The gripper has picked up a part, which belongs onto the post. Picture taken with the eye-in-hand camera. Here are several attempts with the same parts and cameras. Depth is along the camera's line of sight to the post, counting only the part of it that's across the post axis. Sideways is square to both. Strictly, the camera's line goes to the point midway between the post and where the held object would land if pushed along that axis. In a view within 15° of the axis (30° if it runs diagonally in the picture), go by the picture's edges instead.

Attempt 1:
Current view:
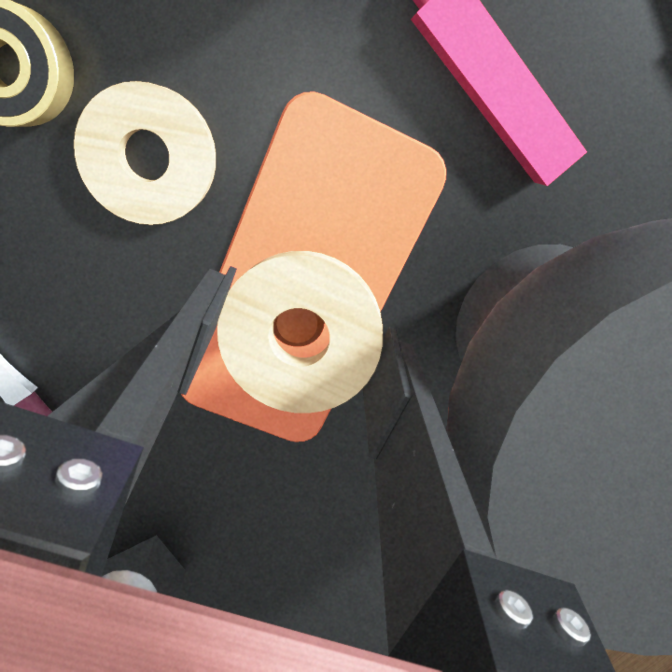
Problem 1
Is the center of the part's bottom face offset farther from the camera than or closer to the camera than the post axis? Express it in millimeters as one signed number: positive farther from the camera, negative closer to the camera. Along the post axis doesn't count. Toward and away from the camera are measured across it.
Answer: +1

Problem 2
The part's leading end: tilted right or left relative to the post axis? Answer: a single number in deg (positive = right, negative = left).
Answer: +6.2

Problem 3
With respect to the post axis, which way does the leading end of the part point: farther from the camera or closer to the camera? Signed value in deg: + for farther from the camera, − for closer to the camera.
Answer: +2.3

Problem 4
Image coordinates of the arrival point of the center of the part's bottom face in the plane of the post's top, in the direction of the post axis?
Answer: (302, 326)

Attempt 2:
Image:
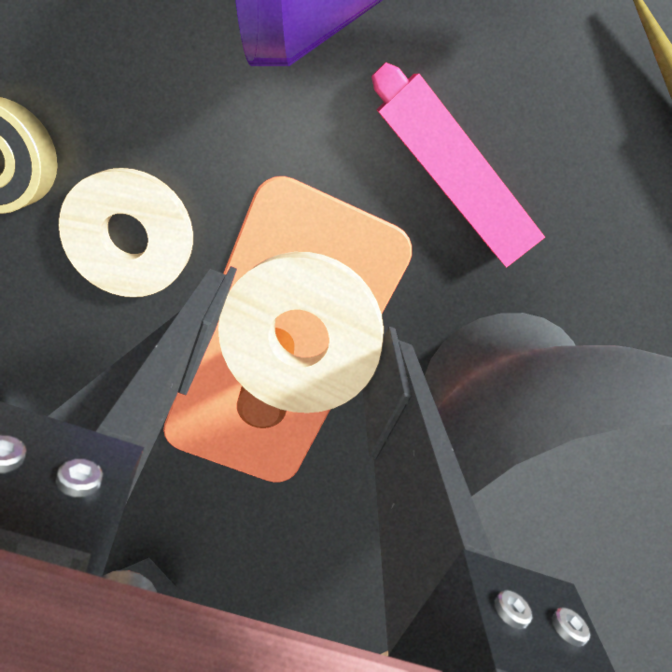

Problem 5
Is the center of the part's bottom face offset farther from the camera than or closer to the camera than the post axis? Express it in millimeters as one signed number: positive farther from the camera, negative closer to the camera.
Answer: -30

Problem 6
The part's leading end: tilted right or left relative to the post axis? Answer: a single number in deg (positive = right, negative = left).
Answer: +8.7

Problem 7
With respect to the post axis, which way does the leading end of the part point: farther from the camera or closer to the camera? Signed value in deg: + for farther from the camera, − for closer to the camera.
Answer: +3.3

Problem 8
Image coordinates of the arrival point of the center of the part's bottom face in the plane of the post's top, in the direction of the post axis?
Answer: (304, 323)

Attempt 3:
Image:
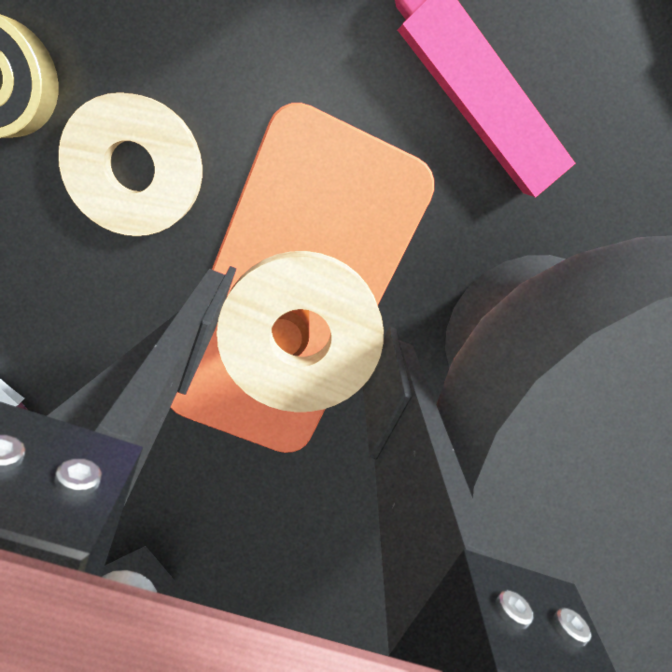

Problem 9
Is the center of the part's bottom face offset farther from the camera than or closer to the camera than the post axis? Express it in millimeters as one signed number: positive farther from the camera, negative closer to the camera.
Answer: -3

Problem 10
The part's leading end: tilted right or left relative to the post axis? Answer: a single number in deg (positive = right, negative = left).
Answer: 0.0

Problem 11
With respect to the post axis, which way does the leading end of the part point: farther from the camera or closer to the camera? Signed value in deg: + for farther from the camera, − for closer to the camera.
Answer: 0.0

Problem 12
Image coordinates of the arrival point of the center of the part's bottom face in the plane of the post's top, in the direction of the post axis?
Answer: (301, 328)

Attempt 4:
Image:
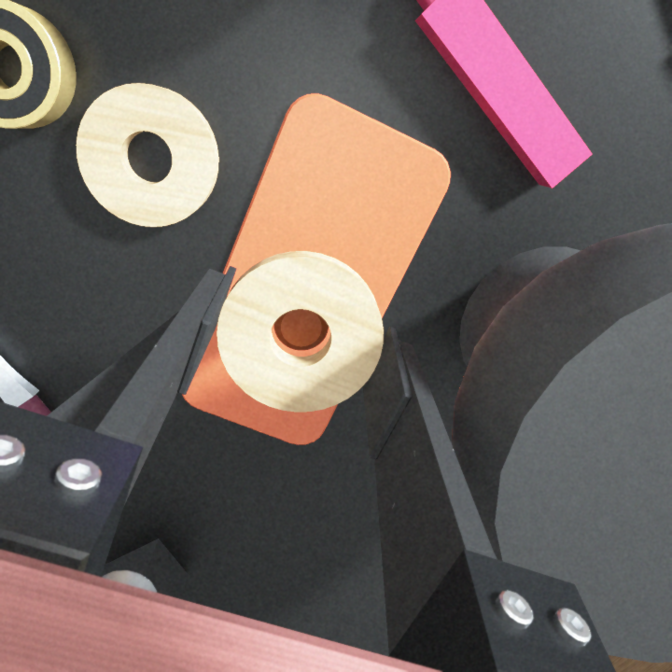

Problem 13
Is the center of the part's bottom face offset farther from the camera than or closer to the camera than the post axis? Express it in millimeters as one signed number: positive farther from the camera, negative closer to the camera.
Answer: 0

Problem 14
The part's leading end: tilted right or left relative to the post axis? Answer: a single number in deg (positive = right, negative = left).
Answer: 0.0

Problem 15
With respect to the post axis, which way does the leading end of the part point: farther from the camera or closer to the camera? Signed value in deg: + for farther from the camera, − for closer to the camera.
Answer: 0.0

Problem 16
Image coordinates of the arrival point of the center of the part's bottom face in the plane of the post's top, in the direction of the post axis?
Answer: (301, 327)

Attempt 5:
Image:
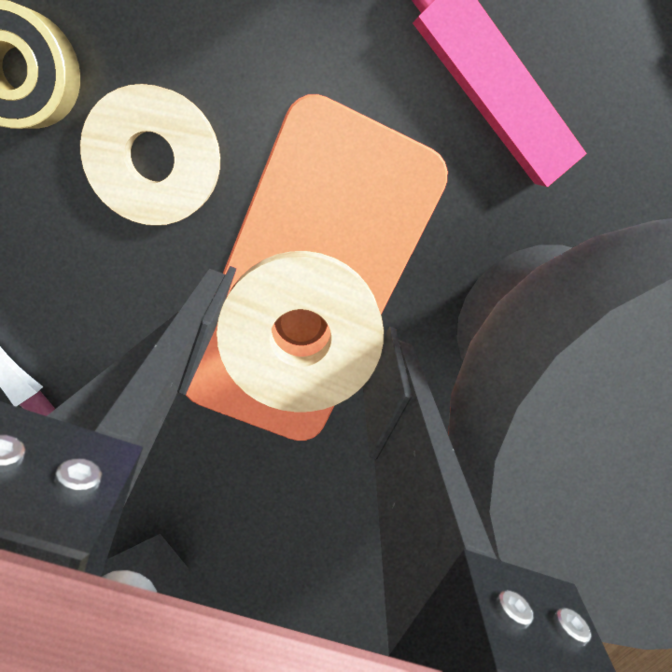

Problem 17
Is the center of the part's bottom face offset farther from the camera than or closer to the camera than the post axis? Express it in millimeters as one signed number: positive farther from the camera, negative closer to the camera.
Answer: 0

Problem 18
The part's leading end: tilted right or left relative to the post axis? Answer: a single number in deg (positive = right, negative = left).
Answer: 0.0

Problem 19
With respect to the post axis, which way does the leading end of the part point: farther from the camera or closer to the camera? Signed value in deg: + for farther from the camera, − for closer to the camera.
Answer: -0.2

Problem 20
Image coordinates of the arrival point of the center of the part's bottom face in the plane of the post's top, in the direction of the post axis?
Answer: (301, 323)

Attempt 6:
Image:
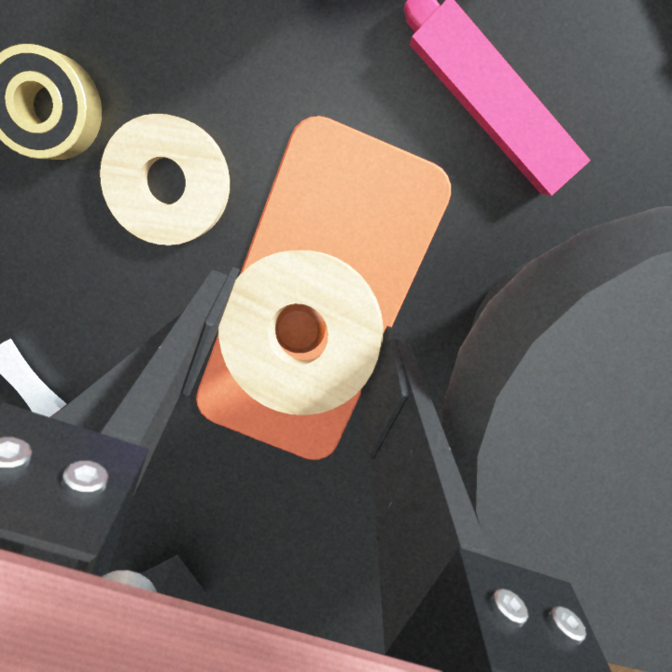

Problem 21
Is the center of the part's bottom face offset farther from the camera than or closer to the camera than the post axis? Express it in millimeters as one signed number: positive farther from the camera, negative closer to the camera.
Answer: -2

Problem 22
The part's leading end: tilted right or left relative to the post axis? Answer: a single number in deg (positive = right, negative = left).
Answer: +9.1

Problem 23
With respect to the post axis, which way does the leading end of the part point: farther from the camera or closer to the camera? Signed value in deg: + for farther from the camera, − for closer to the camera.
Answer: +4.2

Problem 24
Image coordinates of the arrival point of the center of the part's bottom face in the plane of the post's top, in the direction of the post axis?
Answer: (305, 324)

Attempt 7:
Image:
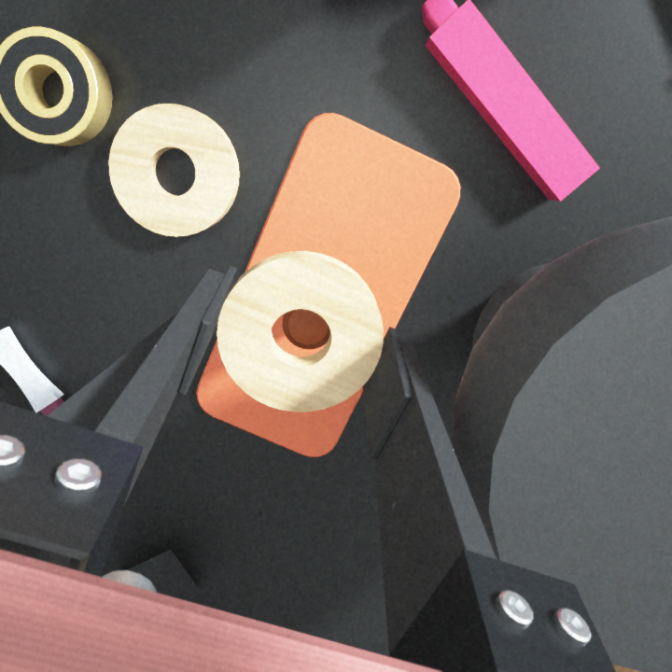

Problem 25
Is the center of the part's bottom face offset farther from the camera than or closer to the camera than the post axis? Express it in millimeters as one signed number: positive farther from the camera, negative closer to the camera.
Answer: 0

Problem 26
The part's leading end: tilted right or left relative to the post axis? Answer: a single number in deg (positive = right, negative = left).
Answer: -5.0

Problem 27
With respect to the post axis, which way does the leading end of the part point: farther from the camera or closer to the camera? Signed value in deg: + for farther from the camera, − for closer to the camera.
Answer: -3.6

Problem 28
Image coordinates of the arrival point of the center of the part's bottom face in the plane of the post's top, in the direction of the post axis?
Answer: (303, 323)

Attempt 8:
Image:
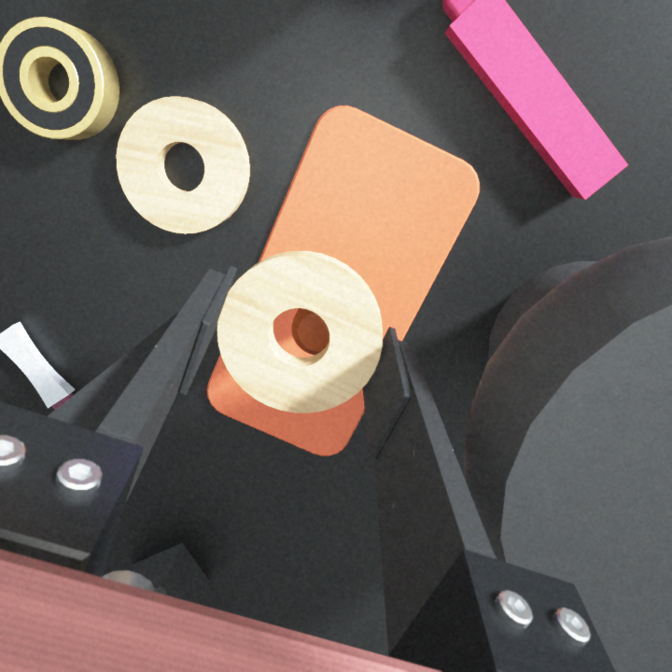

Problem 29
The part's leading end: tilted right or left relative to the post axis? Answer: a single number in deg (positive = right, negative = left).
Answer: 0.0

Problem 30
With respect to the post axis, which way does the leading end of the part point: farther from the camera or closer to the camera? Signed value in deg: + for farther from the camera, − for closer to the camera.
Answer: 0.0

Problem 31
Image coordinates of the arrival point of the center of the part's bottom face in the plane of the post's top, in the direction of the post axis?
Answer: (302, 327)
